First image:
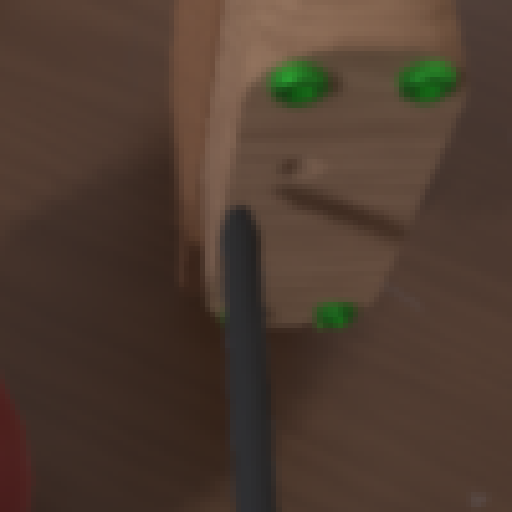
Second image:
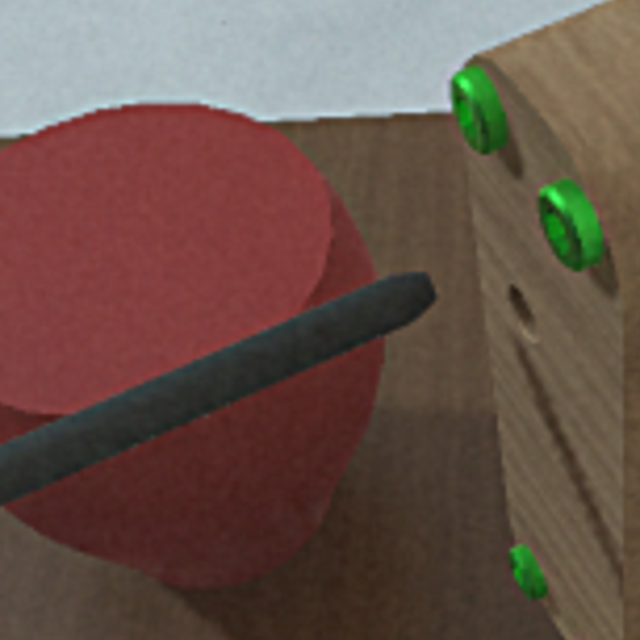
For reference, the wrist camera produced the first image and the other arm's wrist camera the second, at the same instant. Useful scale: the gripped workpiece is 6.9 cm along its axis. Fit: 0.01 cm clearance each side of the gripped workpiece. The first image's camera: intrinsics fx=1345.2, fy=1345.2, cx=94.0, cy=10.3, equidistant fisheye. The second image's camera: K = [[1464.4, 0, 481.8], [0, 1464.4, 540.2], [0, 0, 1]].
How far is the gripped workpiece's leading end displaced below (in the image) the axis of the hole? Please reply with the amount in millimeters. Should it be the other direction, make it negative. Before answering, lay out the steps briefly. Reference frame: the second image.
Tip at [430, 286], hole at [522, 314]
Gap along the axis ≈ 5.0 mm
Pushed straight in, it lands at [481, 263]
Its miss has a component of 63.3 px toward the top of the picture
Scale that way ≈ 11.98 px/mm
Offset = 63.3 / 11.98 = 5.3 mm
Final answer: -5.3
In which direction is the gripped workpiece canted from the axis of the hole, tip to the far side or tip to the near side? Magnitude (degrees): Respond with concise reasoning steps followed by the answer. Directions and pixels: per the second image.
If it were straight, the gripped workpiece would be seen about 77° from end-on
It's seen about 77° from end-on
Its rear end leans 77 - 77 = 0°
Final answer: 0°
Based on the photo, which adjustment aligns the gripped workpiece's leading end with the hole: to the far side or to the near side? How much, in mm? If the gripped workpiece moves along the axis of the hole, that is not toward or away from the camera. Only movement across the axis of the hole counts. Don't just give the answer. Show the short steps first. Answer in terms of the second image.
The second image: tip at [430, 286], hole at [522, 314]
The first image: tip at [238, 210], hole at [301, 167]
Let g be the gap along the axis, d the offset away from the second image's camera, and s the offset downward in the second image
s ≈ -5.3 mm
In the second image it looks 6.3 mm out along the axis: 0.96 g + 0.28 d + 0.01 s = 6.3
In the first image it looks -7.7 mm across the axis (right is positive): -0.77 d + 0.64 s = -7.7
Solving: g = 5.0 mm, d = 5.6 mm
Final answer: 5.6 mm to the near side
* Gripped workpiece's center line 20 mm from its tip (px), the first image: [248, 376]
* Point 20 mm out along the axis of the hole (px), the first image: [316, 328]
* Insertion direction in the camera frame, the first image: [-0.01, -0.82, 0.57]
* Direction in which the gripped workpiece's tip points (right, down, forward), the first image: [-0.01, -0.82, 0.57]
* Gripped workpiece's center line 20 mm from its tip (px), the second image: [214, 381]
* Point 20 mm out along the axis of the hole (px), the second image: [303, 413]
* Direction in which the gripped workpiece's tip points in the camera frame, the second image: [0.88, -0.43, 0.19]
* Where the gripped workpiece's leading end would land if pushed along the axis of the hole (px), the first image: [235, 172]
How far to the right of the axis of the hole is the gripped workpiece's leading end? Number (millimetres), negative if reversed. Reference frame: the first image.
-7.7
